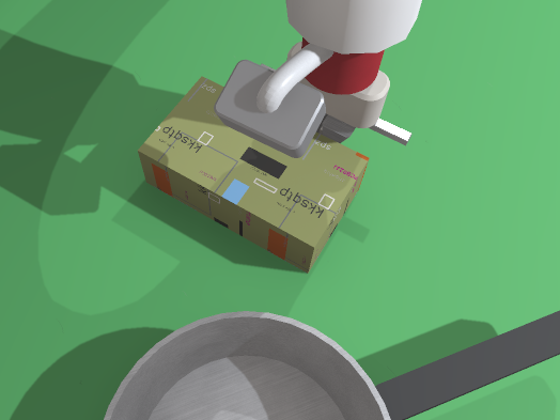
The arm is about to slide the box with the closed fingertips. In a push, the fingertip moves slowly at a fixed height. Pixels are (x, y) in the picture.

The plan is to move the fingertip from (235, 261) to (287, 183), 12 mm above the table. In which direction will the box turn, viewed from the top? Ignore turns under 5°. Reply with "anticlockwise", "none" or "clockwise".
anticlockwise

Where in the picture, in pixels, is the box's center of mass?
(252, 170)

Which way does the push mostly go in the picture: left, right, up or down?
up
